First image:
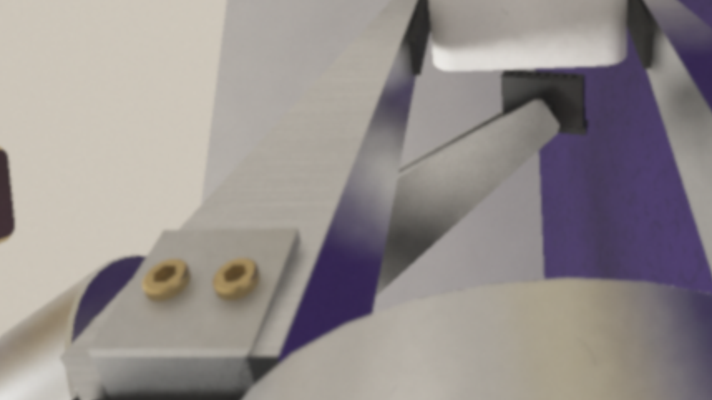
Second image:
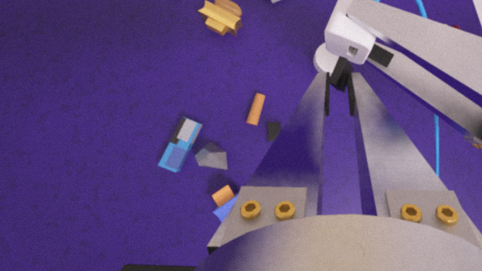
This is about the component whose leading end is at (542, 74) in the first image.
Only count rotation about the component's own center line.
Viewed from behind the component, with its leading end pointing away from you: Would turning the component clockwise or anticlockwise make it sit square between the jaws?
Clockwise
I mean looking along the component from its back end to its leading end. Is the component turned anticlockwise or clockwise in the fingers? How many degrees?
Anticlockwise, 14°
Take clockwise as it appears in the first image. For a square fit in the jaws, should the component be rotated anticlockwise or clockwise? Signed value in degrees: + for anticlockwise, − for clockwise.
14
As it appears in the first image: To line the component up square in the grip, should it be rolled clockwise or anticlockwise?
Anticlockwise
